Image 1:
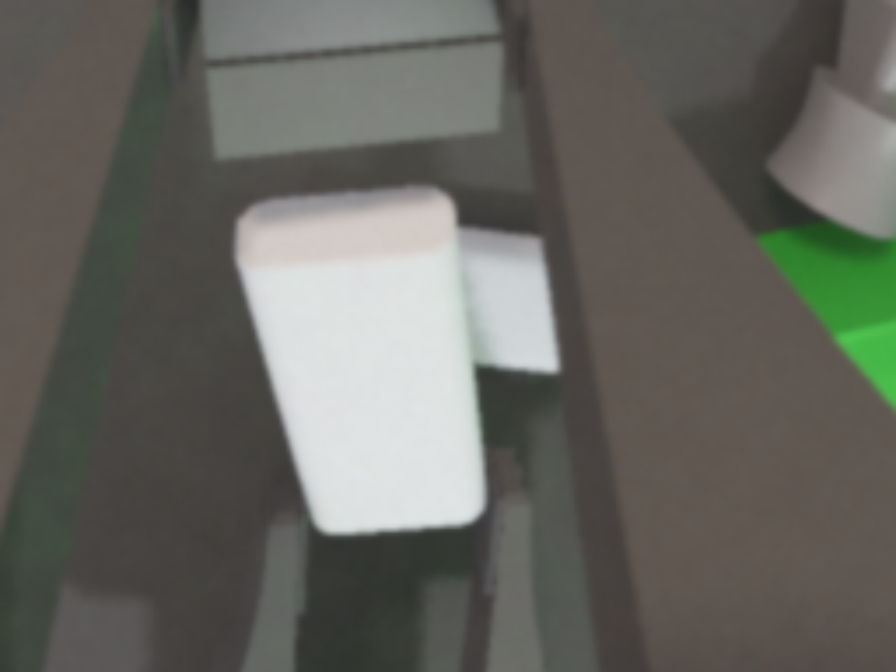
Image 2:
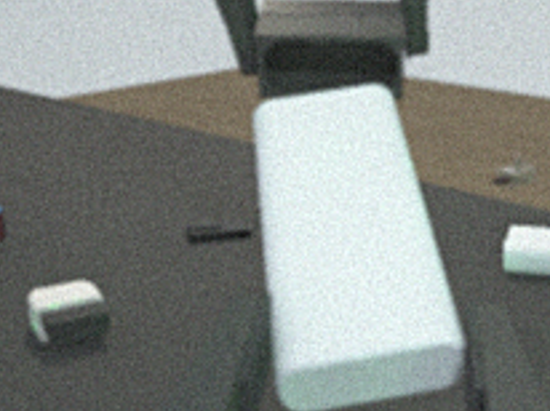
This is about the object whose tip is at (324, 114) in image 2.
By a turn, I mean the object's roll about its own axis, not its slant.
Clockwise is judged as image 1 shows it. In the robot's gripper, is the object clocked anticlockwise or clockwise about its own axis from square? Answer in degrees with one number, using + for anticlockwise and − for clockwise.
-6
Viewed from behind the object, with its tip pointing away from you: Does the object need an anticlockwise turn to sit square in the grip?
no
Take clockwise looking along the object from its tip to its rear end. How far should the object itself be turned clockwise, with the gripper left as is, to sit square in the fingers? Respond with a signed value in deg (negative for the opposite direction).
-6
